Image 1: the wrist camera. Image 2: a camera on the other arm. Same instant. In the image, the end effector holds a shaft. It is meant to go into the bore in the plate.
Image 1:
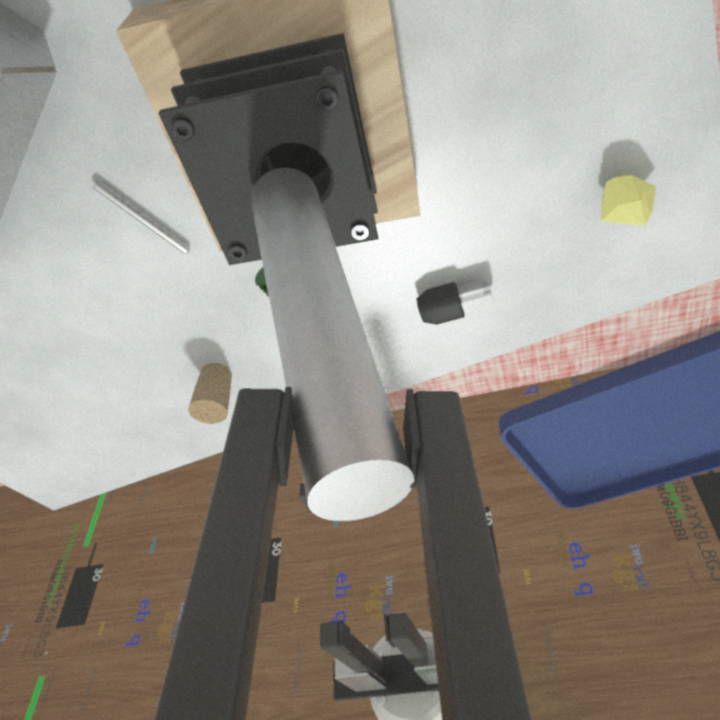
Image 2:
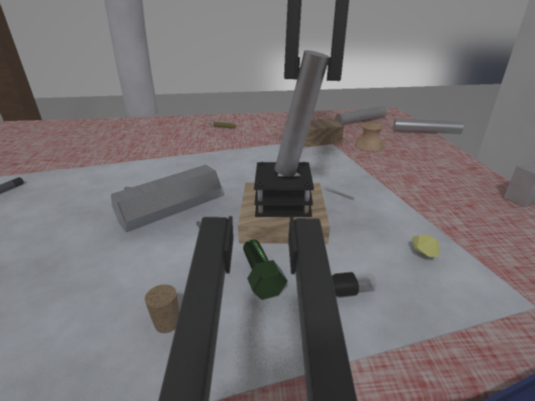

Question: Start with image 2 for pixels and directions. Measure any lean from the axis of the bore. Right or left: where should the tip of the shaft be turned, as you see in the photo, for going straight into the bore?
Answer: right
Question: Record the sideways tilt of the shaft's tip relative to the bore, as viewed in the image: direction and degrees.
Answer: Left, 13°
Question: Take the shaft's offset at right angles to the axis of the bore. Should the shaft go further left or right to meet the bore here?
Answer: right
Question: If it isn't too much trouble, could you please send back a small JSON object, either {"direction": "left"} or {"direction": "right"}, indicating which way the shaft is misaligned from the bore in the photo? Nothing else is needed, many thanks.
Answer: {"direction": "left"}
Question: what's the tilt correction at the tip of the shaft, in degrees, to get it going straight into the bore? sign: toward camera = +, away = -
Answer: +2°
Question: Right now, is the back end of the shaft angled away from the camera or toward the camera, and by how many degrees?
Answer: Toward the camera, 2 degrees
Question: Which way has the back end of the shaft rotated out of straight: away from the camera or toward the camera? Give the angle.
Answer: Toward the camera, 2°
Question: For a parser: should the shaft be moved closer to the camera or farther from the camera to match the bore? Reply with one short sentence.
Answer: It should be moved farther from the camera.
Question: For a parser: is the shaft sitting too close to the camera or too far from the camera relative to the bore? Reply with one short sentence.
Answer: It is too close to the camera.
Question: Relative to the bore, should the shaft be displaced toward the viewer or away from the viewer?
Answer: Away from the viewer
